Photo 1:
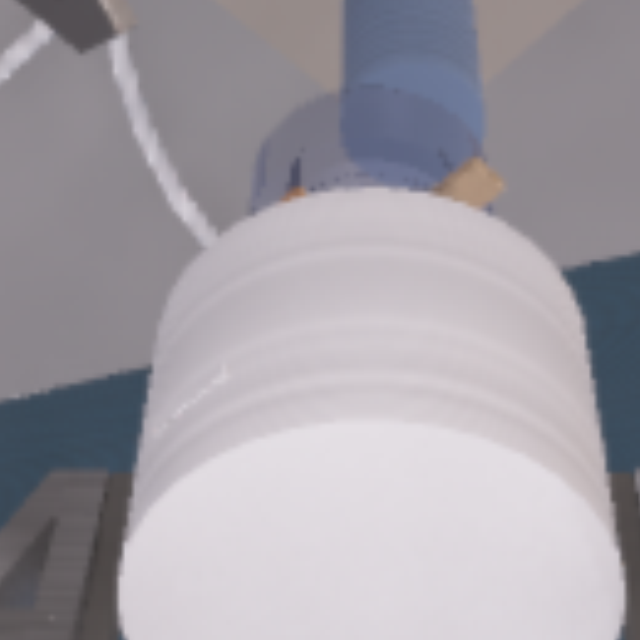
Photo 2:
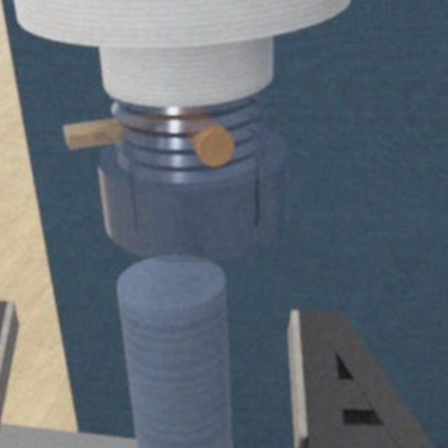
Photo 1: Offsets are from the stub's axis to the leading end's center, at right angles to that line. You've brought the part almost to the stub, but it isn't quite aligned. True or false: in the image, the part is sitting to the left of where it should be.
True

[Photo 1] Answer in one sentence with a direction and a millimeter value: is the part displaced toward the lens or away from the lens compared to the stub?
It is displaced 0.8 mm away from the lens.
